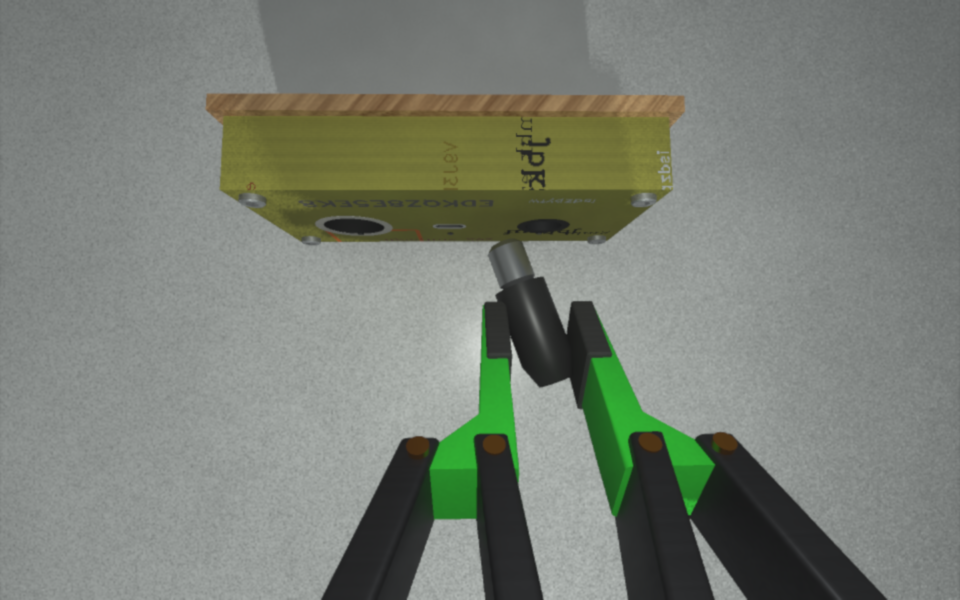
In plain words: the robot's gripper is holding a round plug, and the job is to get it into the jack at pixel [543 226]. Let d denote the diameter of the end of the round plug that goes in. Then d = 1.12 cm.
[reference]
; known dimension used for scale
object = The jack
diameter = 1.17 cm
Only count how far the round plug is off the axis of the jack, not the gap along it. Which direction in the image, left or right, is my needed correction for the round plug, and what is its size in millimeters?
Right, 13 mm

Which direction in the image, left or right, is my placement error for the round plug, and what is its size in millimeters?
Left, 13 mm

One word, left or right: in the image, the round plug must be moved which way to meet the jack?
right

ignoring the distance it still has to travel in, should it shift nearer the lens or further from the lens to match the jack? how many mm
further from the lens, 11 mm

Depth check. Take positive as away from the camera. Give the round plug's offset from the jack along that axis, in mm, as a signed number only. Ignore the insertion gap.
-11

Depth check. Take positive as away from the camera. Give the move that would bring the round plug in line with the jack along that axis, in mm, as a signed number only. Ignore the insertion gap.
+11

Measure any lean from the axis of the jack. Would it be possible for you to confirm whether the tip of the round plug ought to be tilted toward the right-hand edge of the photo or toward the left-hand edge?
It ought to be tilted toward the right-hand edge.
